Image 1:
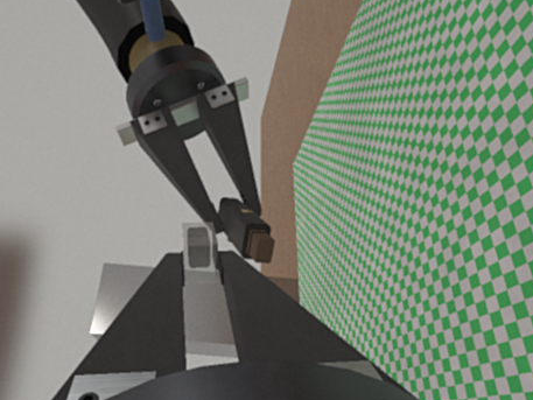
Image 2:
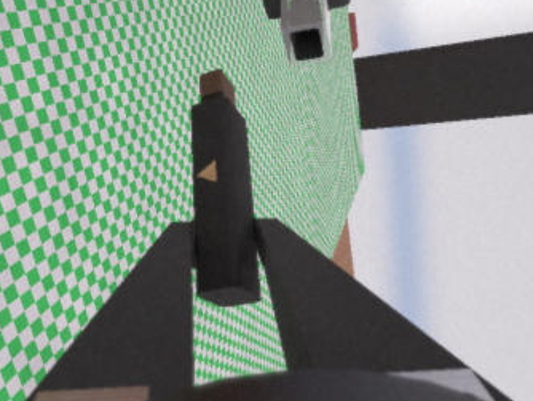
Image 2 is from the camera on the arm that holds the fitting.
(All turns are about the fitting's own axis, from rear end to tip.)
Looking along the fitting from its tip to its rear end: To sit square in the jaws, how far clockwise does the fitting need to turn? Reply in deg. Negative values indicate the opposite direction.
-27

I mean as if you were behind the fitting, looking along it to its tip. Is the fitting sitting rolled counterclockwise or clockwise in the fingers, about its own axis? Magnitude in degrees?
Counterclockwise, 27°

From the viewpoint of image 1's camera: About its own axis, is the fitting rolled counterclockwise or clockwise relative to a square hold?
Clockwise

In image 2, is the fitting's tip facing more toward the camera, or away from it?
Away
